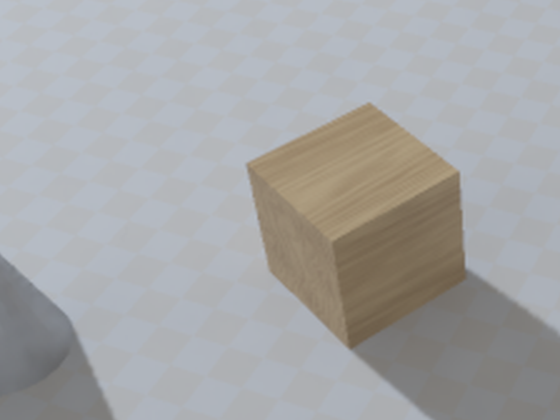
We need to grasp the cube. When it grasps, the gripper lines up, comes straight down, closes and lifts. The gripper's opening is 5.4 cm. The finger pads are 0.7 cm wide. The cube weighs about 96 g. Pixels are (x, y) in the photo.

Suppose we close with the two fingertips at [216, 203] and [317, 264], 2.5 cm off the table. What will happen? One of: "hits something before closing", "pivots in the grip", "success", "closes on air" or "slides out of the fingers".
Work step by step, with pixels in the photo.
Way in: a finger hits the cube at [336, 210].
Answer: hits something before closing
